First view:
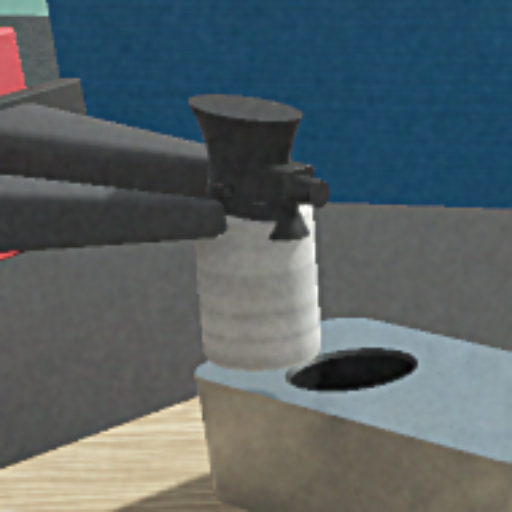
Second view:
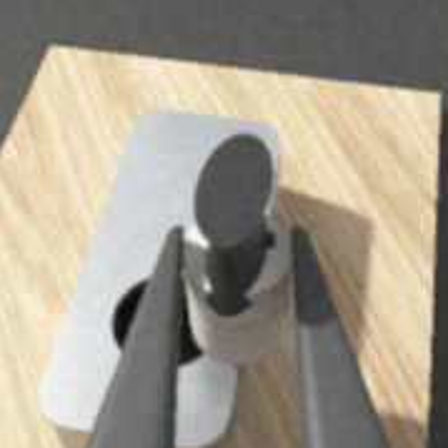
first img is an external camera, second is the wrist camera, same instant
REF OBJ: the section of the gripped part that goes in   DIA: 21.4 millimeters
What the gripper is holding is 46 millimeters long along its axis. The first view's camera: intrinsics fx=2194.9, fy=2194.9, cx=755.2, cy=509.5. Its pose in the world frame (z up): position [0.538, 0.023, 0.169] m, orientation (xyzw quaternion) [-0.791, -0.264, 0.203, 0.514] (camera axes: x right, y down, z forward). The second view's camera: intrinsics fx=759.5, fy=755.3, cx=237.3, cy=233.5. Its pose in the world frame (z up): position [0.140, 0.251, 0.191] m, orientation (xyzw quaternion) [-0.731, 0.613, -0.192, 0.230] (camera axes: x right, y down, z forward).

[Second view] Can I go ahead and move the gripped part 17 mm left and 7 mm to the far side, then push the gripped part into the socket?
No. Swing the gripped part's top 3.6° to the near side, pivoting on its lower end. Then make that move, and slide it straight in.
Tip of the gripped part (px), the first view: x=262, y=353
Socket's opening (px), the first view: x=351, y=369
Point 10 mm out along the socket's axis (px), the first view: x=345, y=320
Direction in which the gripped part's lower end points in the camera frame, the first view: [-0.02, 0.92, 0.39]
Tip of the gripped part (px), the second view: x=240, y=325
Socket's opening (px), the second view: x=165, y=320
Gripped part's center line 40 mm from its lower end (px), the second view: x=235, y=209
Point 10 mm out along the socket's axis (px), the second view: x=162, y=299
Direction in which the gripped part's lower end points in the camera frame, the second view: [0.03, 0.62, 0.78]
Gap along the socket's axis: 8 mm
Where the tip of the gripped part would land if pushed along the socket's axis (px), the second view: x=240, y=342
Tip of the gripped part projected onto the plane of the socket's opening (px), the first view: x=269, y=395
